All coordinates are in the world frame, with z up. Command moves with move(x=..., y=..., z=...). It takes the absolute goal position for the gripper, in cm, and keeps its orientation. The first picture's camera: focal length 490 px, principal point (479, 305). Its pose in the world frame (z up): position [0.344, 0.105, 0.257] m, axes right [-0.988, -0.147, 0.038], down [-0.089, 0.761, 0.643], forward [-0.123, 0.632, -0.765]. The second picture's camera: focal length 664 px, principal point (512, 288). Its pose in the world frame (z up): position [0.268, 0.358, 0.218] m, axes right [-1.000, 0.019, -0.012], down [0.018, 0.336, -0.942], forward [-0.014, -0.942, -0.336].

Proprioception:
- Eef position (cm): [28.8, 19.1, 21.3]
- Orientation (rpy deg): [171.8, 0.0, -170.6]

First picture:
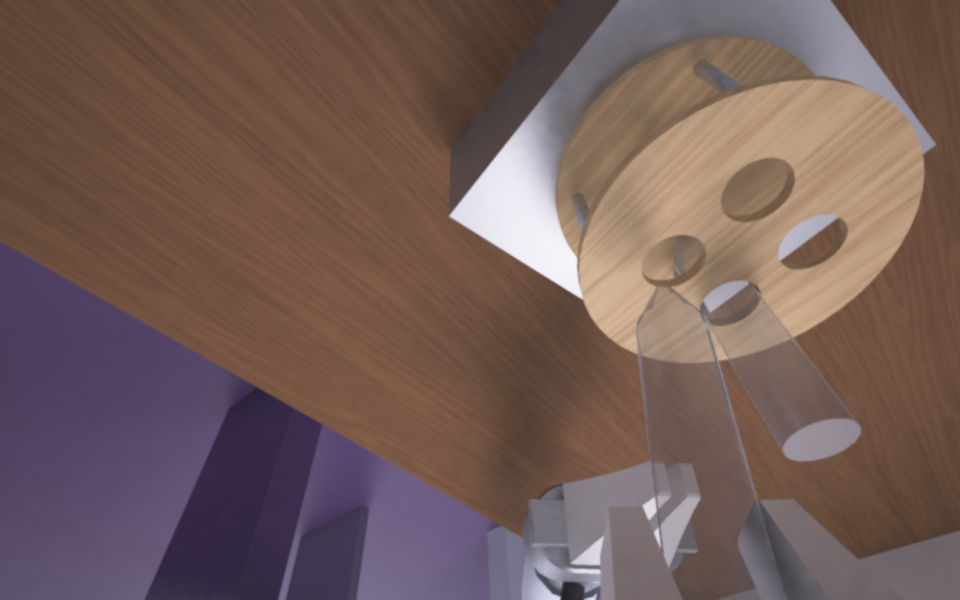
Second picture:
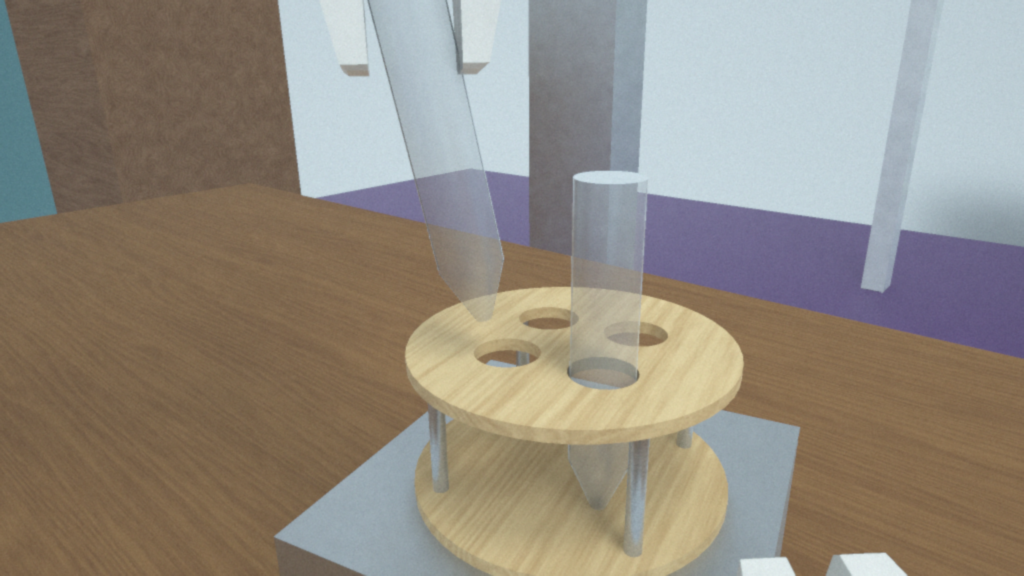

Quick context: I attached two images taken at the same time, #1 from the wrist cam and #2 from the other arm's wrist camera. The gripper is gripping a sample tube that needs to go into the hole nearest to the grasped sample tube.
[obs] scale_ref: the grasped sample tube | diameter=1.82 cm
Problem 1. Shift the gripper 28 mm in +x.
move(x=31.6, y=19.1, z=21.3)
